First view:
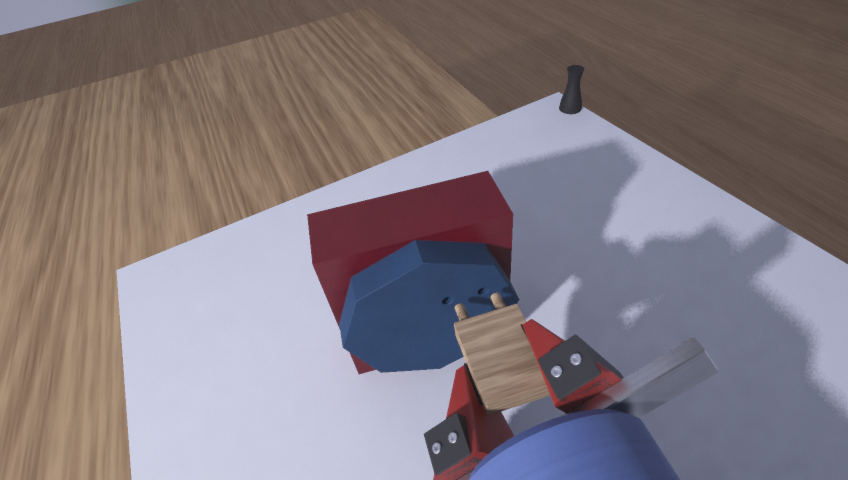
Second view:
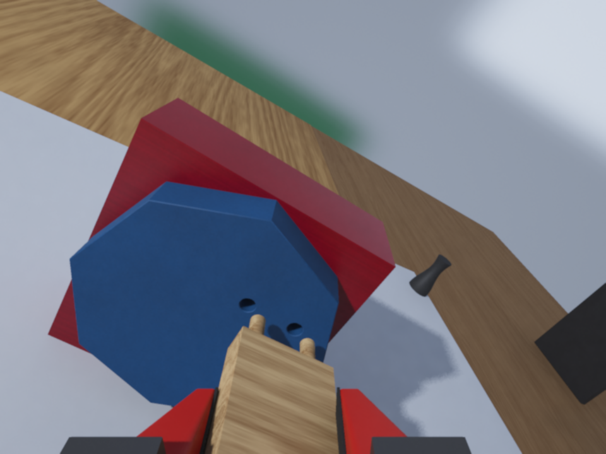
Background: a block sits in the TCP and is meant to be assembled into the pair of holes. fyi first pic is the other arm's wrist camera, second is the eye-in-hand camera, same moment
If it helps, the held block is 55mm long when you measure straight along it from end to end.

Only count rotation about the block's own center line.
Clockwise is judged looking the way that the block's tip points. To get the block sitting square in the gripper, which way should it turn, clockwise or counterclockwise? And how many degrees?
counterclockwise, 31.2°
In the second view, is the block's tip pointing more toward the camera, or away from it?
away
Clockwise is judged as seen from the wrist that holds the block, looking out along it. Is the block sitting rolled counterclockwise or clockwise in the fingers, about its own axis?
clockwise
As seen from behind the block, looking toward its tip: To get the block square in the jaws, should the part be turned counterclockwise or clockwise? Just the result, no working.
counterclockwise
